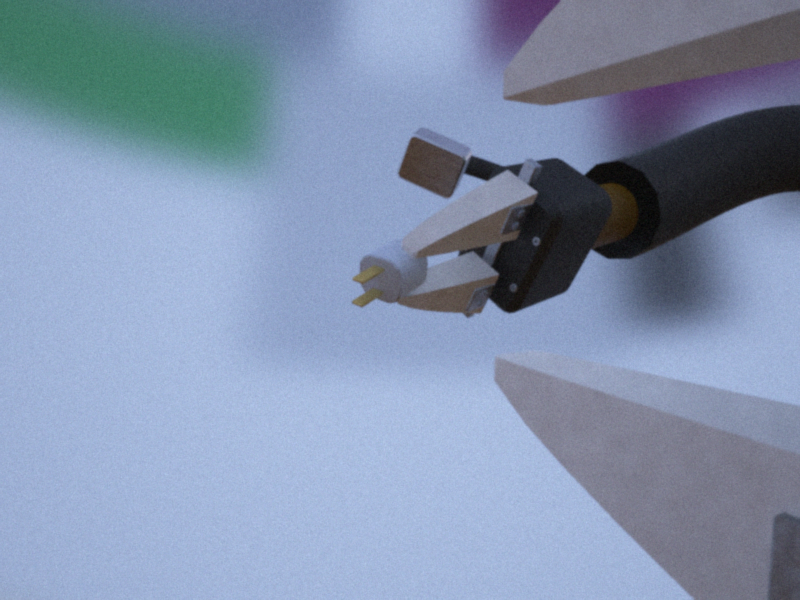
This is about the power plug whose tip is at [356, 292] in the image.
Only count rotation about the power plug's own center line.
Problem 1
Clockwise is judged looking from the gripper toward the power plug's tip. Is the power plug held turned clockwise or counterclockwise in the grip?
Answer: Clockwise
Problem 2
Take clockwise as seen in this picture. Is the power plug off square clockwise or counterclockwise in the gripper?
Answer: Counterclockwise
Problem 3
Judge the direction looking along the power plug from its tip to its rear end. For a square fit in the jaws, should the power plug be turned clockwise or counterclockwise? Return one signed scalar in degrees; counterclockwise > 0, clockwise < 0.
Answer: -16
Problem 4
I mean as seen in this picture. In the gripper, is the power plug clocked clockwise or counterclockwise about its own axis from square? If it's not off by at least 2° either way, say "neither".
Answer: Counterclockwise
